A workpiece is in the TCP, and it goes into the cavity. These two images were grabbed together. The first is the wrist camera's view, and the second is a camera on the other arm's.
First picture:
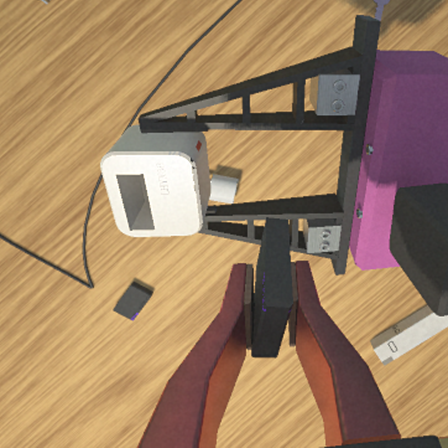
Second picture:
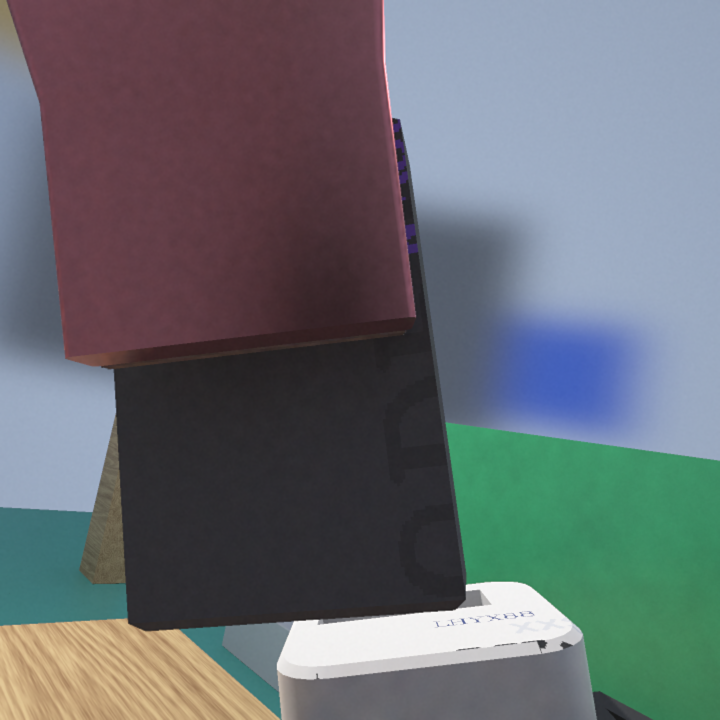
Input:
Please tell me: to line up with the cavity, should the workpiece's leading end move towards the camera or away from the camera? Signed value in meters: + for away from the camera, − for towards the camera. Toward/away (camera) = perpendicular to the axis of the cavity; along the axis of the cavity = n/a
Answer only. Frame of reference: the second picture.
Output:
0.0526
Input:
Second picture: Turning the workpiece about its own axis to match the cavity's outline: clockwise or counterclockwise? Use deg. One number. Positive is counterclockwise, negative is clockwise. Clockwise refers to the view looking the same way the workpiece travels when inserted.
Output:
10
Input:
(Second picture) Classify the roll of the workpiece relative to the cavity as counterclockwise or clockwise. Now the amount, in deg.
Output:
Clockwise, 10°
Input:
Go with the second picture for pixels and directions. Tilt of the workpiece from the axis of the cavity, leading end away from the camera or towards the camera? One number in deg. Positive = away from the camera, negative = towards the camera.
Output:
0
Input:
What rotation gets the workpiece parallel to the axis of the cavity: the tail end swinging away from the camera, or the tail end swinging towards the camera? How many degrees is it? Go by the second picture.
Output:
0°
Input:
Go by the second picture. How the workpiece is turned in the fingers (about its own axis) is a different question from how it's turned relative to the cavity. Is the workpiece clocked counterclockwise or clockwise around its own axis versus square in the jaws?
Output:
Clockwise
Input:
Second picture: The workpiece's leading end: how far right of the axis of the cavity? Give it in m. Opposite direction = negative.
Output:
-0.0104
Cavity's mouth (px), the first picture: (136, 203)
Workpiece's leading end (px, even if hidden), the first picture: (271, 242)
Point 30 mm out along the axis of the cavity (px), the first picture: (104, 261)
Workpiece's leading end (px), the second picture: (304, 609)
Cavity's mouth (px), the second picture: (402, 606)
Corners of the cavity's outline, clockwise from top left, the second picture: (321, 607), (479, 589), (492, 604), (317, 625)
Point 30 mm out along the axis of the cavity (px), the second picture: (380, 422)
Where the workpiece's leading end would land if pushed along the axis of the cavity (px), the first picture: (271, 218)
